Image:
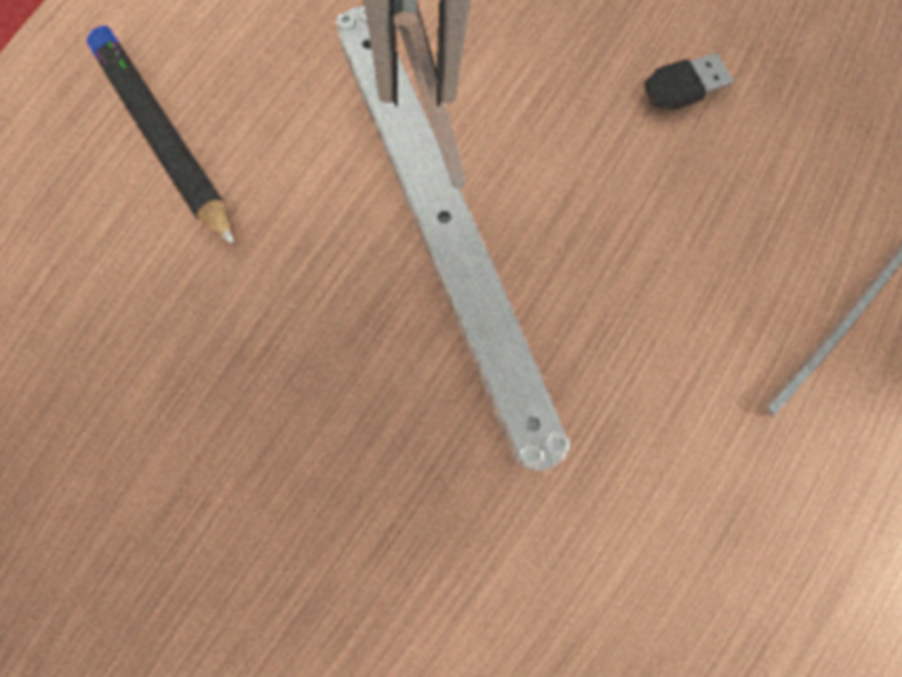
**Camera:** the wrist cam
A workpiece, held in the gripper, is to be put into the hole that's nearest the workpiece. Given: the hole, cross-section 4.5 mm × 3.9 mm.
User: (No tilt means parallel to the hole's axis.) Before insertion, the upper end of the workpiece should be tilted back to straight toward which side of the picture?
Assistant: Right
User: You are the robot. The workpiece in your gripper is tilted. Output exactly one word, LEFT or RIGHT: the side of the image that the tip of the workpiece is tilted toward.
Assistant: RIGHT
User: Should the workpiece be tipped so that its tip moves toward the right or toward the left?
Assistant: Its tip should move toward the left.
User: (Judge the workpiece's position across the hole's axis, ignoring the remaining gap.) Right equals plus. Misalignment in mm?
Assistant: 4 mm
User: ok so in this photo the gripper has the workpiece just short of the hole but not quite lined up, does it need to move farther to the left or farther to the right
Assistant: farther to the left
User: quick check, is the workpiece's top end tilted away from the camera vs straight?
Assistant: no
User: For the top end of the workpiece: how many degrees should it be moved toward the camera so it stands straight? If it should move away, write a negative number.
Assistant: -3°
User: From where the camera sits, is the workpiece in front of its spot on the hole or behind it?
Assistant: behind
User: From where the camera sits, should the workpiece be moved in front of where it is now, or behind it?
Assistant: in front
